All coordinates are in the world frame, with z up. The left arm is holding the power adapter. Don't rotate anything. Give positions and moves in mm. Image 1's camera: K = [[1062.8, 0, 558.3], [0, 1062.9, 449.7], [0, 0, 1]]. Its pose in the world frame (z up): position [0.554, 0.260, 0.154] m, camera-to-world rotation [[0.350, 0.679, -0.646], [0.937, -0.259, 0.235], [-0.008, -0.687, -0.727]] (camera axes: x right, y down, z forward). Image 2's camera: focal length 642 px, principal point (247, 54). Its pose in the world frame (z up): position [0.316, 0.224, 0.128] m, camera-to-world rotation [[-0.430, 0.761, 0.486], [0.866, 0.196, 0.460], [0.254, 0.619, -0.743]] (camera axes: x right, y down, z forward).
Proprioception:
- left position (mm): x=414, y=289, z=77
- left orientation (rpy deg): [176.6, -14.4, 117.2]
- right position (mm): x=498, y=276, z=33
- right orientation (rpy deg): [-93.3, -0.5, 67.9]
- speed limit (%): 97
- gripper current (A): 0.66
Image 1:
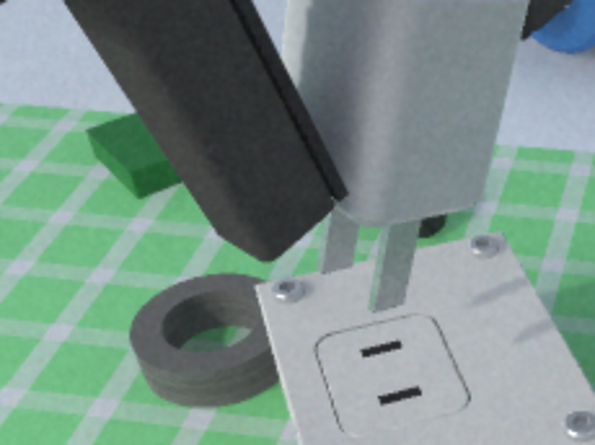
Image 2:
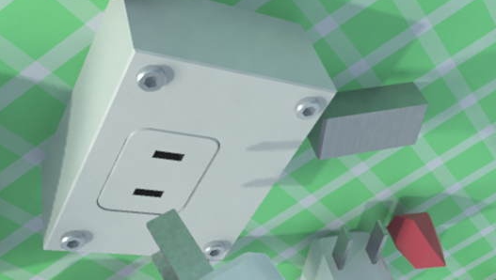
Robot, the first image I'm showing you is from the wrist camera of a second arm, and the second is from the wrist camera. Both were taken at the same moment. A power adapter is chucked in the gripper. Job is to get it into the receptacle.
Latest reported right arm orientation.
[-93.3, -0.5, 67.9]
